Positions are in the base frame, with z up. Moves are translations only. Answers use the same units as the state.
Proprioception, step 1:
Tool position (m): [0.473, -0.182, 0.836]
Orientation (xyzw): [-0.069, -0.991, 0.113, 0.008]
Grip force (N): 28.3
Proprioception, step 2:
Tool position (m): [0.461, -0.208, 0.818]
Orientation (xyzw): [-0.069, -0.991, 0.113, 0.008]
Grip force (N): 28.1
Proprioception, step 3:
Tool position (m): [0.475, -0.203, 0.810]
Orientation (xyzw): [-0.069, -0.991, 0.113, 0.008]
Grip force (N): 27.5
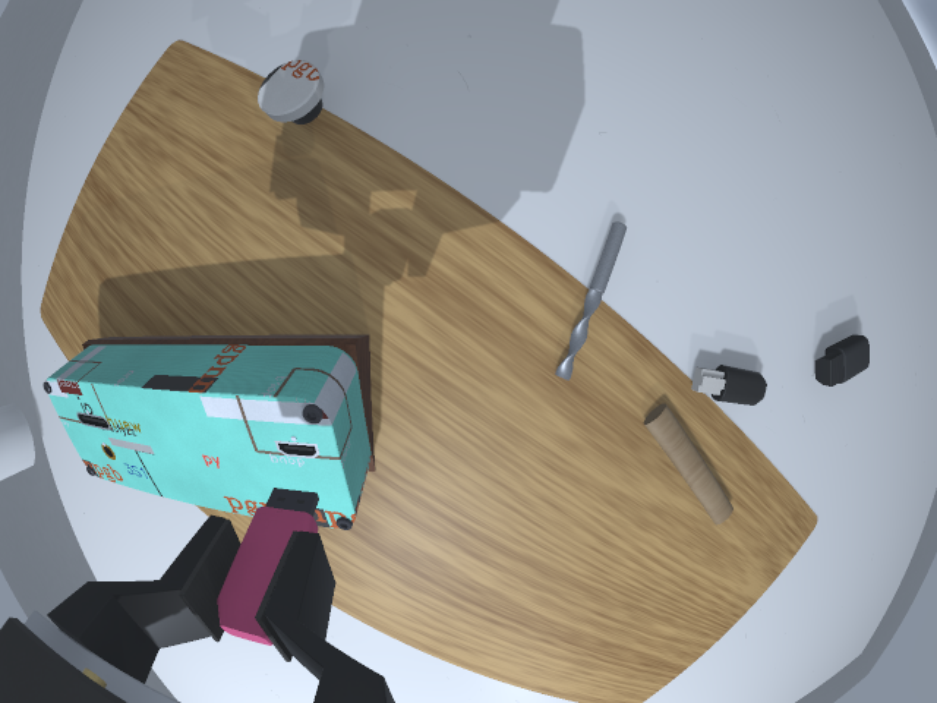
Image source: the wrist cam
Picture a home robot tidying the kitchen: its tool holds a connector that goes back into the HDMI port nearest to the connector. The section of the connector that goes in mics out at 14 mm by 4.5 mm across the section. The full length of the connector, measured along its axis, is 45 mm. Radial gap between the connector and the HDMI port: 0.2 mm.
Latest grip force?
27.5 N
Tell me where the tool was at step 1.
[0.473, -0.182, 0.836]
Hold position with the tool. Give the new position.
[0.475, -0.203, 0.810]
